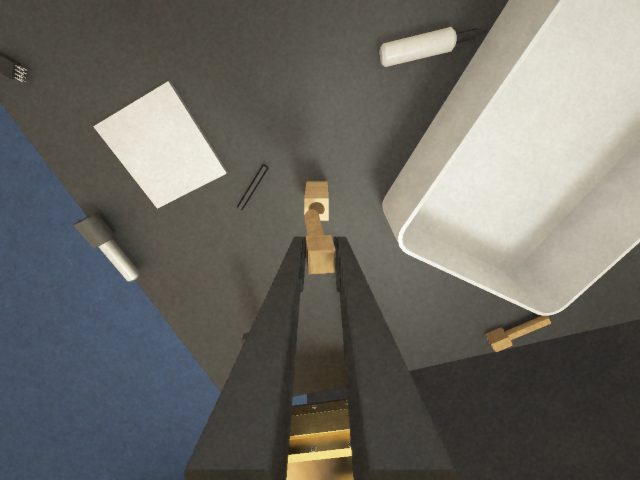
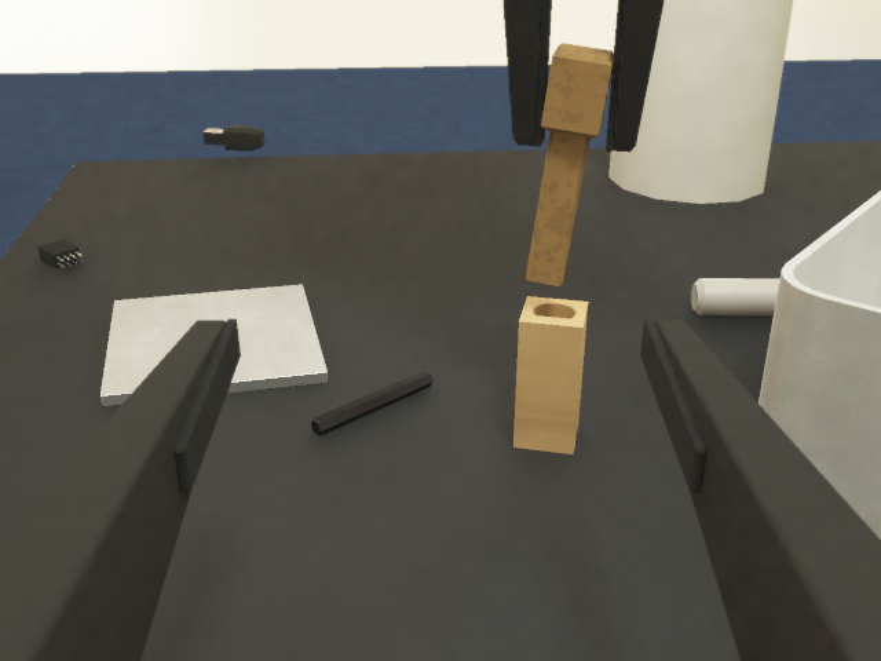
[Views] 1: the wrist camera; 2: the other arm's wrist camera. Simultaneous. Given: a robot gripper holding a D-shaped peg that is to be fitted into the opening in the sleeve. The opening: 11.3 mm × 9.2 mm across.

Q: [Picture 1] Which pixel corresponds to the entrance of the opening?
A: (316, 209)
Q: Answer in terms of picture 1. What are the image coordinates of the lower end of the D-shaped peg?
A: (311, 216)
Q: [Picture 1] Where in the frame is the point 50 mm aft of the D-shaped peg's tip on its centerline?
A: (319, 254)
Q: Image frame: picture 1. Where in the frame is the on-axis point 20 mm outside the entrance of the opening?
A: (316, 221)
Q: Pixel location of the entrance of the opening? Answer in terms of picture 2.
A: (554, 311)
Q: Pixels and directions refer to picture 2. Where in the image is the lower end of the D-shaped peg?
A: (544, 279)
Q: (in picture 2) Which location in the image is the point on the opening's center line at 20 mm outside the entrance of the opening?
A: (558, 240)
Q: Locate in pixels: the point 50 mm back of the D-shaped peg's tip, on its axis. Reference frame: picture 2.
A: (578, 90)
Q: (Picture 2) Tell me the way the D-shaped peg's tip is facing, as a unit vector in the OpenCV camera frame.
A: [-0.11, 0.88, 0.46]
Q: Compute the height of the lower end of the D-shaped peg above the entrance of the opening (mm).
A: 9.3 mm
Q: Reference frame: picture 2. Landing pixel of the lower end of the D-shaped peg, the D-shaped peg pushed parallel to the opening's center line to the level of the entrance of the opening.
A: (542, 311)
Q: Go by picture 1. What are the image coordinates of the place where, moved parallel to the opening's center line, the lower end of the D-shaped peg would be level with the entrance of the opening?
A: (312, 210)
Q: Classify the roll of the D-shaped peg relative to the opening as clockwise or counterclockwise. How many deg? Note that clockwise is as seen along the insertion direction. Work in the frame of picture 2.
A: 0°
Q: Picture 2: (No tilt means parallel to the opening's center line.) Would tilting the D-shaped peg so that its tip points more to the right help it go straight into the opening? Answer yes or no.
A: yes
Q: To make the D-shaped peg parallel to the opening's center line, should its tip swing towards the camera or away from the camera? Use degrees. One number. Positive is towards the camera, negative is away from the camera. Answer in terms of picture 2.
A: 1
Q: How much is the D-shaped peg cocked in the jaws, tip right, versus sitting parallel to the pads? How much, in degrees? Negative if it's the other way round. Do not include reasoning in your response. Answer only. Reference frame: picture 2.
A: -6
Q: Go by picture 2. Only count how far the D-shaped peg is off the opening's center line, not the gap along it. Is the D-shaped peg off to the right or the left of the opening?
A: It's off to the left.
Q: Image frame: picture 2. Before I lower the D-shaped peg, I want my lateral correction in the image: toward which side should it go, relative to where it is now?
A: The right.
